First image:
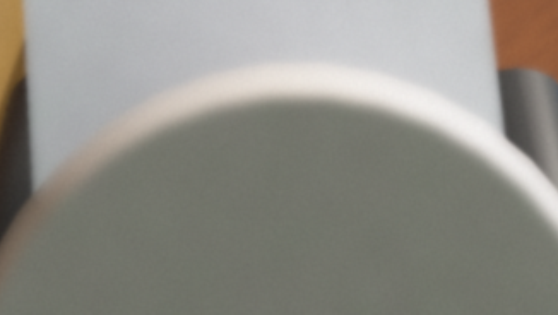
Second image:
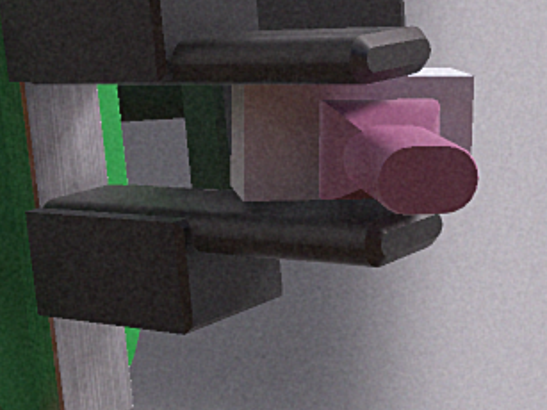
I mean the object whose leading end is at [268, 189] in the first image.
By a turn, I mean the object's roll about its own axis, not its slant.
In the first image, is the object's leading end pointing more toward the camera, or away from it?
Away
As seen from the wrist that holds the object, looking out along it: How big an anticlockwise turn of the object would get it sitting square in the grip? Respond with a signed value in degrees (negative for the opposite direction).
-6
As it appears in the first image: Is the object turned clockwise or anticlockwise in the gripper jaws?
Anticlockwise
